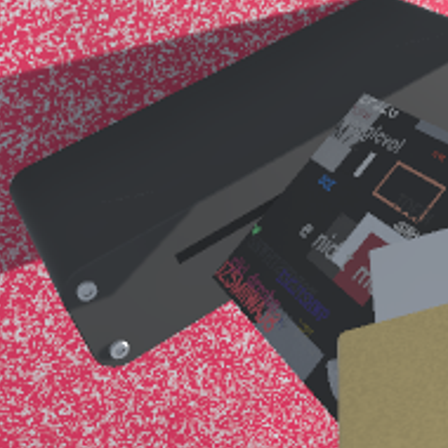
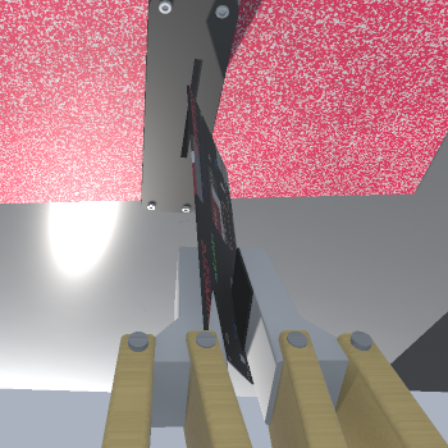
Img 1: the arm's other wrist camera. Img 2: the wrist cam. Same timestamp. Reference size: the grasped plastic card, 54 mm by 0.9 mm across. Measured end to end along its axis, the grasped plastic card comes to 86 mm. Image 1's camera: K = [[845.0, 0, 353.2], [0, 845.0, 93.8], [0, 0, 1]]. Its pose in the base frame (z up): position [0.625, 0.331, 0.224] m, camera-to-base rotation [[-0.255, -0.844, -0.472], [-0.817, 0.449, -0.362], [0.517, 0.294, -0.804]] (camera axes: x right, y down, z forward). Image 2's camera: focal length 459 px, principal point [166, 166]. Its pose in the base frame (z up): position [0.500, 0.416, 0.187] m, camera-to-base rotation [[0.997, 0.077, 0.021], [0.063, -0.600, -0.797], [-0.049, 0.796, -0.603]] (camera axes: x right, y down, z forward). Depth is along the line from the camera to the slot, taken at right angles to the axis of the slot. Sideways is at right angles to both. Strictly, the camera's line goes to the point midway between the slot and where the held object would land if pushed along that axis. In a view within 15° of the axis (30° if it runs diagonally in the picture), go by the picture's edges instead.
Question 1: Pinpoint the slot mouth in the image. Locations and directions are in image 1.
[281, 199]
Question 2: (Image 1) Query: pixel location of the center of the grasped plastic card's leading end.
[290, 183]
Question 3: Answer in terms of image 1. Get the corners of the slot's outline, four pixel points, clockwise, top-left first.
[174, 254], [374, 139], [377, 148], [179, 264]
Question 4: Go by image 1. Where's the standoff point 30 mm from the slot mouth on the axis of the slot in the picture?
[344, 254]
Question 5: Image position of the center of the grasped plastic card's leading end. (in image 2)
[209, 132]
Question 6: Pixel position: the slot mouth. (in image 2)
[190, 114]
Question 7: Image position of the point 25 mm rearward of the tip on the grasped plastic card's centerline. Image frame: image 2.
[214, 185]
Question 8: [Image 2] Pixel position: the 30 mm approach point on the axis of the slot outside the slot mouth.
[188, 175]
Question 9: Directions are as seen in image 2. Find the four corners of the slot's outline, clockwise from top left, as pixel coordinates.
[194, 58], [202, 59], [187, 157], [180, 157]
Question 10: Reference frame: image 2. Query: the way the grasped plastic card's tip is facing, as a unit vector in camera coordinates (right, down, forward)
[-0.02, -0.80, 0.60]
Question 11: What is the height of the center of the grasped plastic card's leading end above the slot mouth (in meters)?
0.008 m
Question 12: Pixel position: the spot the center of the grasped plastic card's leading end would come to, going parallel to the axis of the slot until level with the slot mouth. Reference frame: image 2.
[209, 117]
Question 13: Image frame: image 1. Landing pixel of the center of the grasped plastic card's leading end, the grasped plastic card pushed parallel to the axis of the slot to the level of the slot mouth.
[275, 171]
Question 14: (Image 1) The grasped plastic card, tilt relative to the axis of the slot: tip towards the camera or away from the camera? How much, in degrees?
Away, 4°
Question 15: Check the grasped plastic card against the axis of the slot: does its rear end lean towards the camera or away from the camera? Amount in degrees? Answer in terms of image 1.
Towards, 4°
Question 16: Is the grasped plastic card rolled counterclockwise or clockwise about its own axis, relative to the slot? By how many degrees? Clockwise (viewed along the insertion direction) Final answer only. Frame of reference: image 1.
Counterclockwise, 24°
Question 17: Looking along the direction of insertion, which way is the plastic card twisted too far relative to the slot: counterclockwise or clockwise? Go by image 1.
counterclockwise
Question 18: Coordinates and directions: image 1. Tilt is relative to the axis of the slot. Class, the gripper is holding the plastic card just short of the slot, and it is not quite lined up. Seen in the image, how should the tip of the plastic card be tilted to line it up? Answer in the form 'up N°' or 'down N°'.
up 2°
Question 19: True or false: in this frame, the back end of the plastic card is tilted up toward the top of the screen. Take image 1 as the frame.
True
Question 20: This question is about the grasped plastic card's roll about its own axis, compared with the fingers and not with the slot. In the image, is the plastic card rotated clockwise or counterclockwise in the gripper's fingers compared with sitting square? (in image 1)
counterclockwise
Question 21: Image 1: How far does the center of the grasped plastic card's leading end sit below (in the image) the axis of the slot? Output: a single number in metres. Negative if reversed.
-0.004
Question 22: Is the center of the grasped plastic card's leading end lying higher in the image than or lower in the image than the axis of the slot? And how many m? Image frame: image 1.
Higher, 0.004 m
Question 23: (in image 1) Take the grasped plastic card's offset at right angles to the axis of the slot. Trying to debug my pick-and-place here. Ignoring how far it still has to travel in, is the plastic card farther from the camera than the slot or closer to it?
Closer
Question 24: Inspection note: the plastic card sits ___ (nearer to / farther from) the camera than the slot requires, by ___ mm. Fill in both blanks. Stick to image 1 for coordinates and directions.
Nearer to, 7 mm
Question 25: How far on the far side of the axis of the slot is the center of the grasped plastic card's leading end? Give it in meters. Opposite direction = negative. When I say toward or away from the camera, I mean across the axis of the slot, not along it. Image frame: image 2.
0.002
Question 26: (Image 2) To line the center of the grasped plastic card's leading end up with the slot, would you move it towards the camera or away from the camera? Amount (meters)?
Towards, 0.002 m
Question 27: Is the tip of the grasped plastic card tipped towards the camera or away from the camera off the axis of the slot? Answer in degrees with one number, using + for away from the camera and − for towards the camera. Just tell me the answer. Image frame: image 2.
0
